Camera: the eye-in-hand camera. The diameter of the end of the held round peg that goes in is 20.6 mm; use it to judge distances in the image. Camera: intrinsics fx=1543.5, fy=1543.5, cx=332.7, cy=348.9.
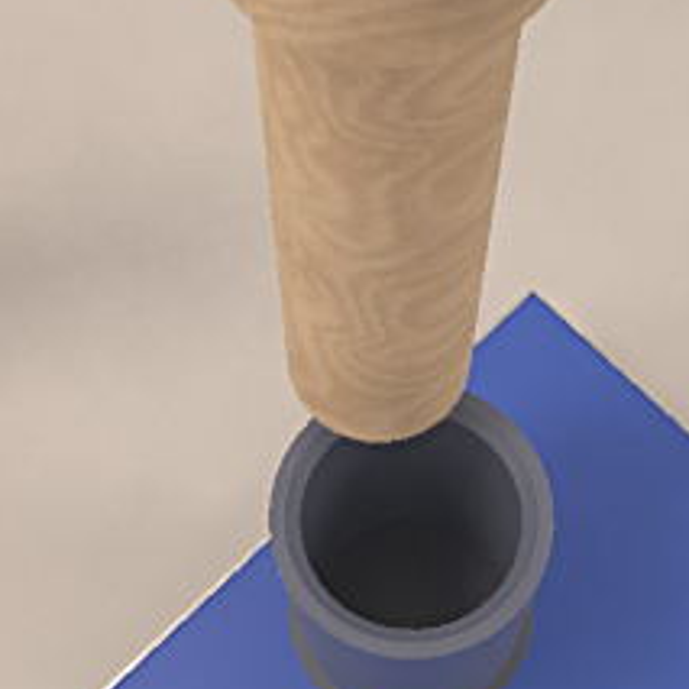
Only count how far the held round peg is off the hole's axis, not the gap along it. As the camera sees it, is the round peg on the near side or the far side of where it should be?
the far side
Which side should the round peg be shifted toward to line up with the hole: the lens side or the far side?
the lens side
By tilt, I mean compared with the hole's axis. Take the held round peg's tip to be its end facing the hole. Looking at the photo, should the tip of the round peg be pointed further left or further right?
It should be pointed further right.
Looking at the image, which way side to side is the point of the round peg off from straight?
Left
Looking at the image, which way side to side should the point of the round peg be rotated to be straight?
Right
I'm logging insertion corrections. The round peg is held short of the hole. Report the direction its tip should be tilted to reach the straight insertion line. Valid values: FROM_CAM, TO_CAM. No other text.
FROM_CAM
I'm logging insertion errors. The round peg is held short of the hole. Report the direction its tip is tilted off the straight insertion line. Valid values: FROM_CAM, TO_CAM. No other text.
TO_CAM
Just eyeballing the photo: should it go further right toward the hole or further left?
It should go further right.
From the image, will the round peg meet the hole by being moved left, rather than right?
No
